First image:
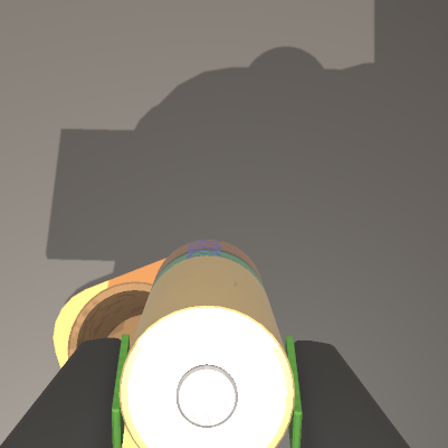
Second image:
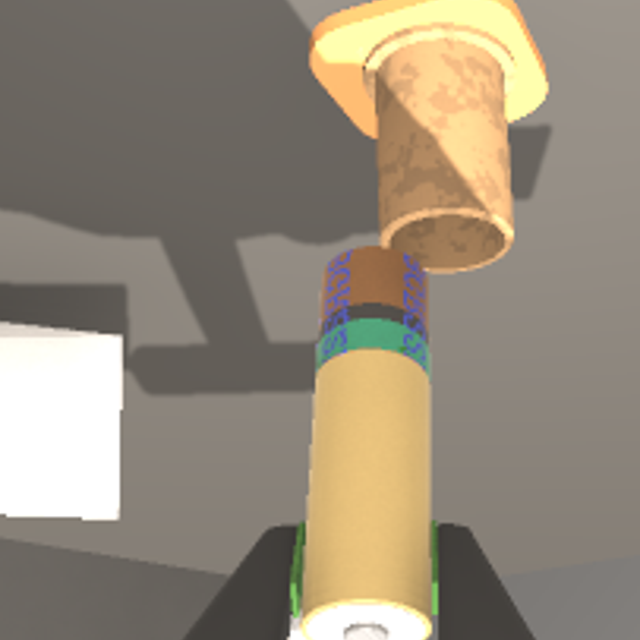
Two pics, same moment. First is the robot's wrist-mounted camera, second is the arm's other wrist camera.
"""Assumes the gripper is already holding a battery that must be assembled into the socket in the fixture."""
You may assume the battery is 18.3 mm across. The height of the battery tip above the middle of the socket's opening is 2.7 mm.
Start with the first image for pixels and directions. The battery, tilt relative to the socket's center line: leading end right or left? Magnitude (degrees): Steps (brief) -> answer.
Leading end at [208, 294]
50 mm back along its center line: [207, 362]
If it were straight, that would be at [195, 230]
The difference has a component of 10.8 px right
At about 8.42 px/mm, that's 10.8 / 8.42 = 1.3 mm
Its back end leans asin(1.3 / 50) = 1° that way, so its leading end points left
Answer: Left, 1°
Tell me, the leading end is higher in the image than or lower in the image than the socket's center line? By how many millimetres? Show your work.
Leading end at [208, 294], socket at [133, 348]
Gap along the axis ≈ 2.7 mm
Pushed straight in, it lands at [208, 297]
Its miss has a component of 50.5 px up in the image
Scale that way ≈ 6.07 px/mm
Offset = 50.5 / 6.07 = 8.3 mm
Answer: Higher, 8.3 mm
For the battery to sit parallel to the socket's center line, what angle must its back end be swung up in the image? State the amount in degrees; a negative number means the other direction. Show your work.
Leading end at [208, 294]
50 mm back along its center line: [207, 362]
If it were straight, that would be at [195, 230]
The difference has a component of 128.4 px down in the image
At about 8.44 px/mm, that's 128.4 / 8.44 = 15.2 mm
Its back end leans asin(15.2 / 50) = 18° that way, so its leading end points up in the image
Answer: +18
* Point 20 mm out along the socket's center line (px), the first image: [120, 333]
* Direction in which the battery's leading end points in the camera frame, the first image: [0.01, -0.02, 1.00]
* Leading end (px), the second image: [375, 283]
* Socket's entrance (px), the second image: [447, 243]
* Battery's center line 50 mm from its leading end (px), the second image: [368, 537]
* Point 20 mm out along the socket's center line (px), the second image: [452, 357]
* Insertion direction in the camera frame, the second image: [-0.05, -0.97, 0.24]
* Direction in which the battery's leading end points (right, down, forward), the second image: [-0.03, -0.85, 0.52]
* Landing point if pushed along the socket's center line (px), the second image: [375, 268]
